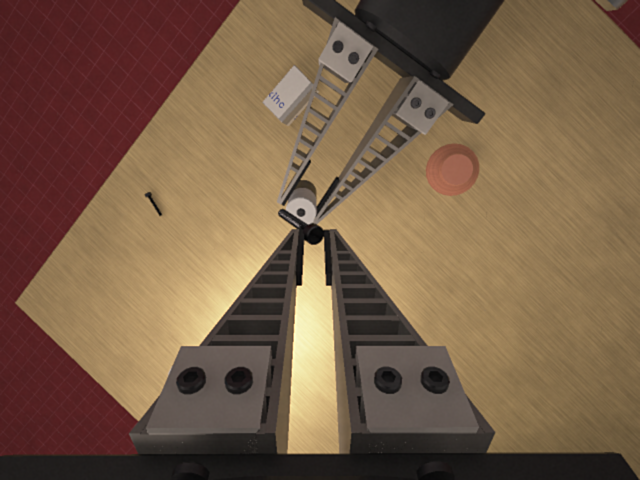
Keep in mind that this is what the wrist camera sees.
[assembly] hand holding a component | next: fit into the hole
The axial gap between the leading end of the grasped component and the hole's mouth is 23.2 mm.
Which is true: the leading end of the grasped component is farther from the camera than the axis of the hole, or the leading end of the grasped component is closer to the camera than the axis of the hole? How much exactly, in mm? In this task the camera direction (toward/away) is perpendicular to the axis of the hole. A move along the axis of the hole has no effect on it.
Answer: closer, 5.9 mm
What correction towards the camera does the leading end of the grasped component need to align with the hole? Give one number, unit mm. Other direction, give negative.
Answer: -5.9
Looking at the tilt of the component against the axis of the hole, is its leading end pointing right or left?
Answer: left
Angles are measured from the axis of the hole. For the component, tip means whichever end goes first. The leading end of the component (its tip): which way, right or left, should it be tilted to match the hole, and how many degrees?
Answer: Right, 29°
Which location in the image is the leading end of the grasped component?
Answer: (281, 212)
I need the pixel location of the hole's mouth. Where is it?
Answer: (300, 212)
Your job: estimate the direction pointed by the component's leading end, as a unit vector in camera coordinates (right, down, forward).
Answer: [-0.50, -0.34, 0.79]
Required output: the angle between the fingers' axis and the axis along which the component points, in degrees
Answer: 30 degrees
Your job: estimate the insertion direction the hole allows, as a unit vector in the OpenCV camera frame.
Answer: [0.00, -0.38, 0.92]
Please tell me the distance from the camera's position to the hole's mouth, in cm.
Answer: 17.8 cm
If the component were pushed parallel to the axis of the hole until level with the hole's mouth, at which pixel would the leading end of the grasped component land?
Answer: (286, 197)
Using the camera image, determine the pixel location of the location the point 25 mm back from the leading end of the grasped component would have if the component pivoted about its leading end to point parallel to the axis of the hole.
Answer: (275, 234)
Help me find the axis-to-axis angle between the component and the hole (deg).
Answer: 30 degrees
